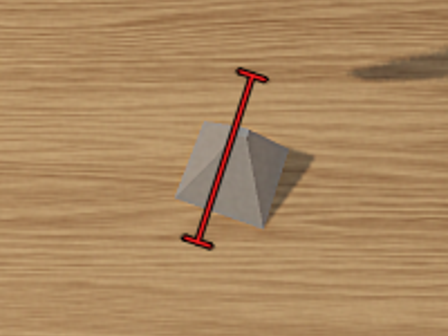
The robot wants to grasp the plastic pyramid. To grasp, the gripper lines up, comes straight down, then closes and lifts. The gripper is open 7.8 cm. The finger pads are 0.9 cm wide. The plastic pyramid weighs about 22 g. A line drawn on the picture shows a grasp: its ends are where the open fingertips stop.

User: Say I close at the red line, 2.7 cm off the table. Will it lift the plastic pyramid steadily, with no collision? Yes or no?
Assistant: Yes
